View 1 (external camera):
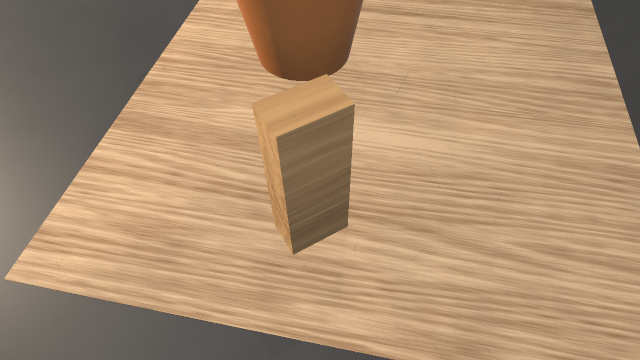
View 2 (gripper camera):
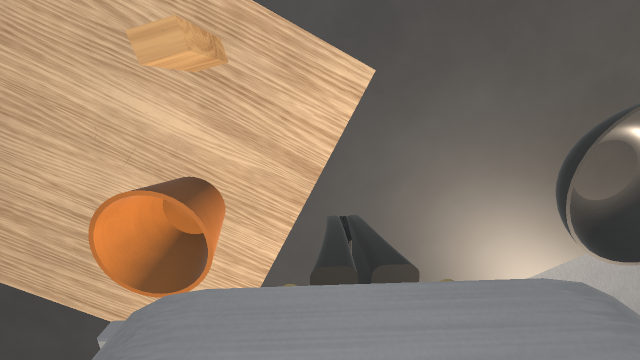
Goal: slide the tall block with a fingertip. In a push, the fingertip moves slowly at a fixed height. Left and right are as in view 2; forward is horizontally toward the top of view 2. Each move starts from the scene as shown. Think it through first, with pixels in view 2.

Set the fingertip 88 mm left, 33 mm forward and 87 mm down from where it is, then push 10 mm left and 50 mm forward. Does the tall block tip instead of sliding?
Center of mass: (187, 49)
Path: (208, 131) to (183, 53)
The push is 47 mm up, and the edge of the base is 9 mm past the center of mass.
Tipping takes table friction over about 0.2, and most tables have more.
Answer: Yes

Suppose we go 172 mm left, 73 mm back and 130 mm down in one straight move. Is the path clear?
Path of the gripper's tip: (342, 232) to (149, 236)
Height above the table: 134 mm to 5 mm
After 111 mm, a finger hits the cup at (210, 237).
Answer: No
